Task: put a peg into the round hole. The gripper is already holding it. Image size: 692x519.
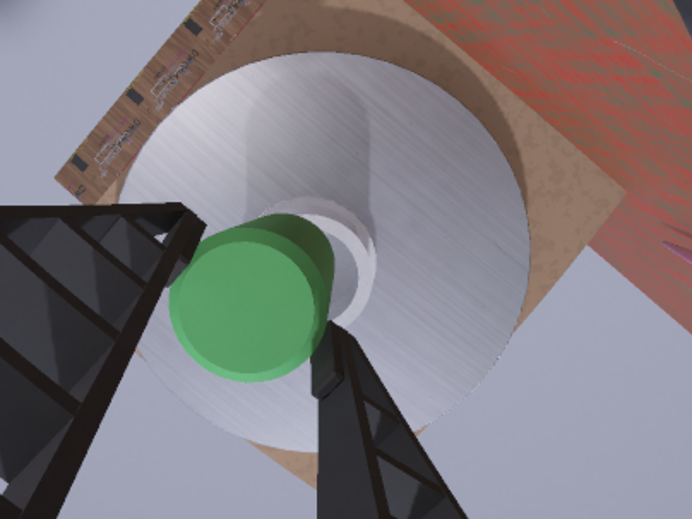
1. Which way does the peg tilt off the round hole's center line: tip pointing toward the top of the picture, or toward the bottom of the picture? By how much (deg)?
7° down
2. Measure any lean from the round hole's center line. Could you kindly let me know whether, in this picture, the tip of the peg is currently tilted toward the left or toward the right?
The tip is tilted toward the right.
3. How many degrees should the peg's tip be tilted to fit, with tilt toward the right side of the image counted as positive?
-2°
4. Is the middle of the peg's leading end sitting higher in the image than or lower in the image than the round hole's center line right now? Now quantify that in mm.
6.0 mm higher
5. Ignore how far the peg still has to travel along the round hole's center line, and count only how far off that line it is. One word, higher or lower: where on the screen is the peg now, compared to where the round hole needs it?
higher
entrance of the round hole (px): (306, 278)
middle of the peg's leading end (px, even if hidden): (283, 263)
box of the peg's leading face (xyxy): [240, 221, 326, 305]
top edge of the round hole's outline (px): (306, 228)
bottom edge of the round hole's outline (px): (306, 326)
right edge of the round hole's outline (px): (358, 278)
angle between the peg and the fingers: 14°
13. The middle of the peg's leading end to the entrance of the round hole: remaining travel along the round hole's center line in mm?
Unclear from nearly end-on: roughly 0 to 14 mm. A look from the side would help.
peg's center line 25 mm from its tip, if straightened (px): (275, 292)
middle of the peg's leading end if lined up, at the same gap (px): (305, 288)
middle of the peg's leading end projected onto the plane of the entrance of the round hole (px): (285, 254)
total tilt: 7°
